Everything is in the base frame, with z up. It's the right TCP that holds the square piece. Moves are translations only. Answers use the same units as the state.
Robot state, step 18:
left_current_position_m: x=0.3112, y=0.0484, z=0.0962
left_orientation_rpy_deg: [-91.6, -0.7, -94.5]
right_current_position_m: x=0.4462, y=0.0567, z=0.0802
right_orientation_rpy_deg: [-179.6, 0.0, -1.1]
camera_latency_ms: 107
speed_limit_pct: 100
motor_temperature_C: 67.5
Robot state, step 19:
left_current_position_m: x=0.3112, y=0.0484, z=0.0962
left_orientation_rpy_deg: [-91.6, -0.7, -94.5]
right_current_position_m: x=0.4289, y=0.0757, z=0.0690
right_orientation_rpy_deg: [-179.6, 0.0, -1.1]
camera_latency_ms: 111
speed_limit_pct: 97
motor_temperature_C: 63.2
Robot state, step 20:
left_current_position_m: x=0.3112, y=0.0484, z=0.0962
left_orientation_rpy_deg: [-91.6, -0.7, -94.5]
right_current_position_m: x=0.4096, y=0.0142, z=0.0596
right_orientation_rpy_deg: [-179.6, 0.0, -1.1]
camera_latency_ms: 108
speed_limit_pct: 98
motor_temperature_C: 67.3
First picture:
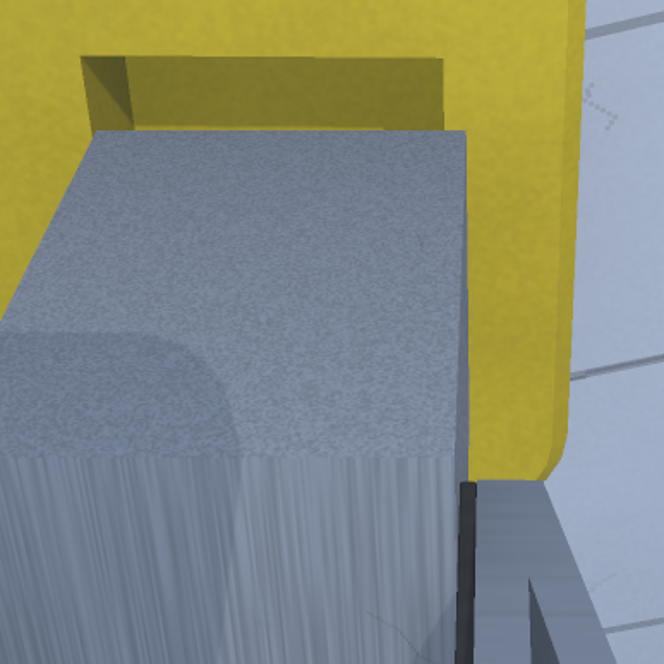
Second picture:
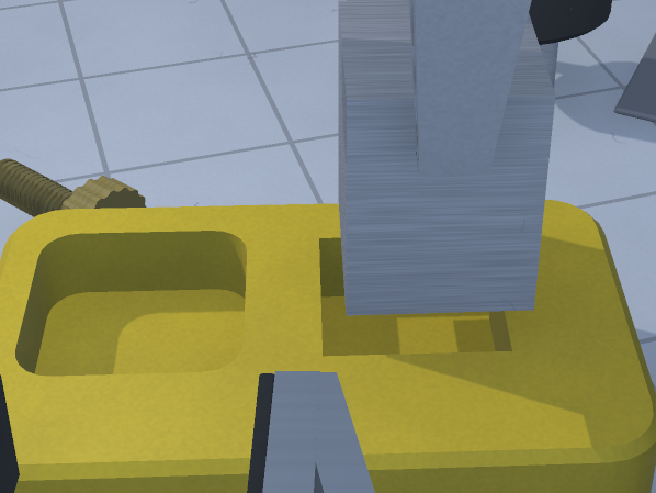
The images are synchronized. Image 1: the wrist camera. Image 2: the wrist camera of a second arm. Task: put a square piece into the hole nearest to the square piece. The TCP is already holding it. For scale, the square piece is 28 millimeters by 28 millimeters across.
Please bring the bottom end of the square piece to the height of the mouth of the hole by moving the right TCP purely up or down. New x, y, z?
x=0.4096, y=0.0142, z=0.0538

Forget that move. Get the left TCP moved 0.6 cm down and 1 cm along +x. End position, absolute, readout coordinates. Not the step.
x=0.3212, y=0.0484, z=0.0902
